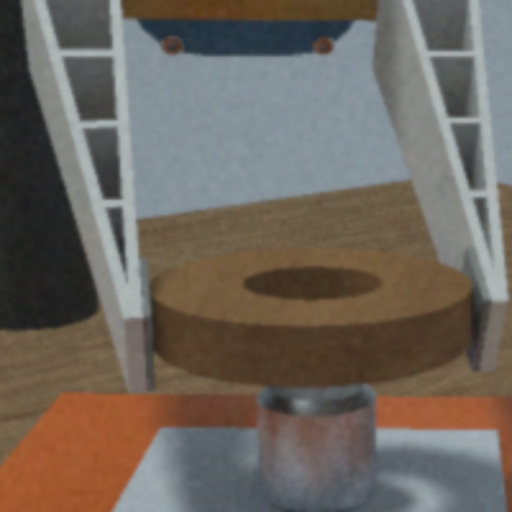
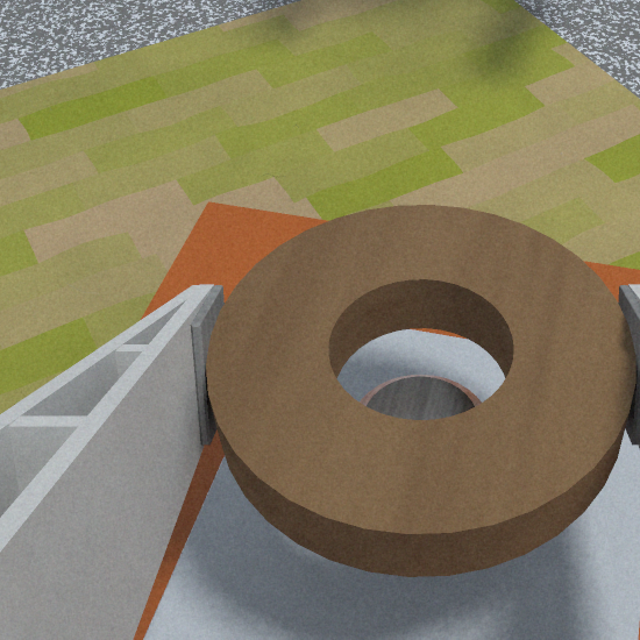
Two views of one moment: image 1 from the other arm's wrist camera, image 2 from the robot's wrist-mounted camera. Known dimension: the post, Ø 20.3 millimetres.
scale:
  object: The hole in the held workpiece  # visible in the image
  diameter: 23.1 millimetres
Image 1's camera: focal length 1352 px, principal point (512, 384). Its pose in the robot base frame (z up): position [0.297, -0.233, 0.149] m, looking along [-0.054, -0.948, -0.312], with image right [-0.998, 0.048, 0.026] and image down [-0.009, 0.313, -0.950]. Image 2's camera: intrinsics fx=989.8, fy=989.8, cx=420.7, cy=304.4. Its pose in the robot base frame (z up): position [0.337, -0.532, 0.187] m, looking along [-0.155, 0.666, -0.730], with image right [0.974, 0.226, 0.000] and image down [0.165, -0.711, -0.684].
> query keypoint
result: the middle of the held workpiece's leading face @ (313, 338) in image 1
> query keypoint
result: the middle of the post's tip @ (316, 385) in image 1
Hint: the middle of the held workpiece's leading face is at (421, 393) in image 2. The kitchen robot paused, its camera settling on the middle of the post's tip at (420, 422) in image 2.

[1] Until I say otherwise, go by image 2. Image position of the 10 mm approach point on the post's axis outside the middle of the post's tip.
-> (420, 376)
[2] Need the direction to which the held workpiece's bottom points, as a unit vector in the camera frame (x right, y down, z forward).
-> [0.00, 0.68, 0.73]
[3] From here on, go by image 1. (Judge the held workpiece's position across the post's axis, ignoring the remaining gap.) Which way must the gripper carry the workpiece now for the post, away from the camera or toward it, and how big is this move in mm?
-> Toward the camera, 1.2 mm.
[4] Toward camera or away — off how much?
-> 1.2 mm away from the camera.
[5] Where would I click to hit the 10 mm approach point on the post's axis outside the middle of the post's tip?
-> (315, 328)
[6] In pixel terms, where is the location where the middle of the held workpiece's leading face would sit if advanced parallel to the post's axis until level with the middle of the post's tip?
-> (314, 383)
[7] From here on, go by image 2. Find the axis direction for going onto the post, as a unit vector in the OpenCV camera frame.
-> [0.00, 0.68, 0.73]
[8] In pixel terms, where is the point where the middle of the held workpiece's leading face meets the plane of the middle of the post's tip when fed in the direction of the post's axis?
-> (421, 429)
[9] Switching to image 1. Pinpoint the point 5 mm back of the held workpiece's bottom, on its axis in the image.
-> (313, 310)
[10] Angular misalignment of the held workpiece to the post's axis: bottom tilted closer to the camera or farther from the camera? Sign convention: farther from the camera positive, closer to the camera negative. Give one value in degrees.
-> 0
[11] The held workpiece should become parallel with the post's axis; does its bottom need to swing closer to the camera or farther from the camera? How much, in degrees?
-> 0°
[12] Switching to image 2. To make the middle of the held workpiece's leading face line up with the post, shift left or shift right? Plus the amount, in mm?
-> 0.1 mm left
